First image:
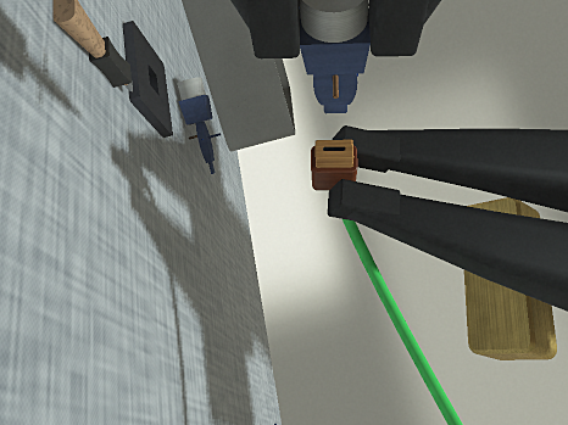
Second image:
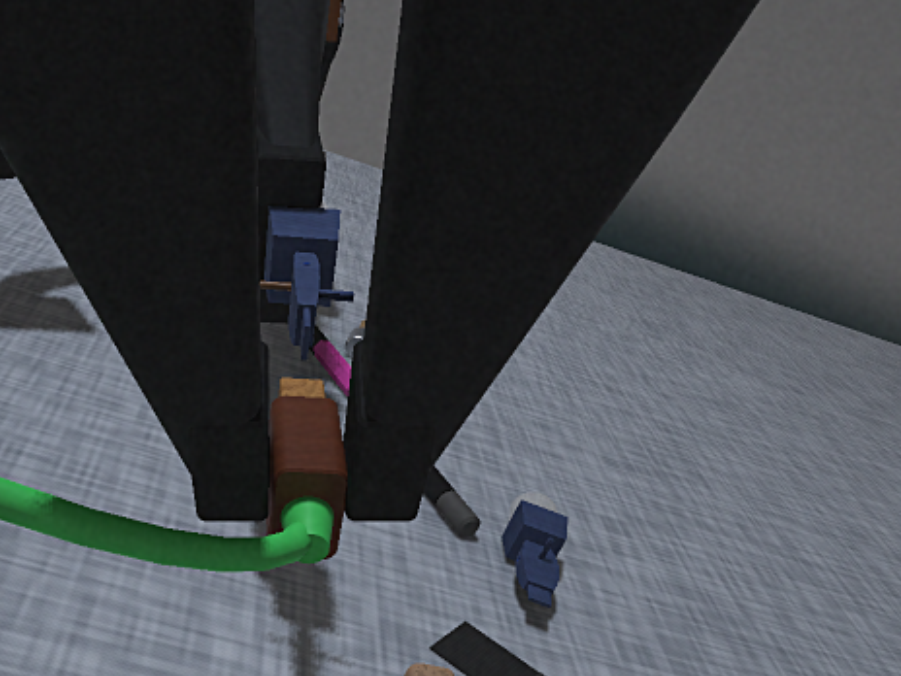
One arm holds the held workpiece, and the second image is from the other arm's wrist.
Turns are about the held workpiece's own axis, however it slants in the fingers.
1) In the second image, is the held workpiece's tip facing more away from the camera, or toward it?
Toward
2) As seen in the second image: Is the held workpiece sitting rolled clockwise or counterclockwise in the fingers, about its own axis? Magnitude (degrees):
Counterclockwise, 0.4°
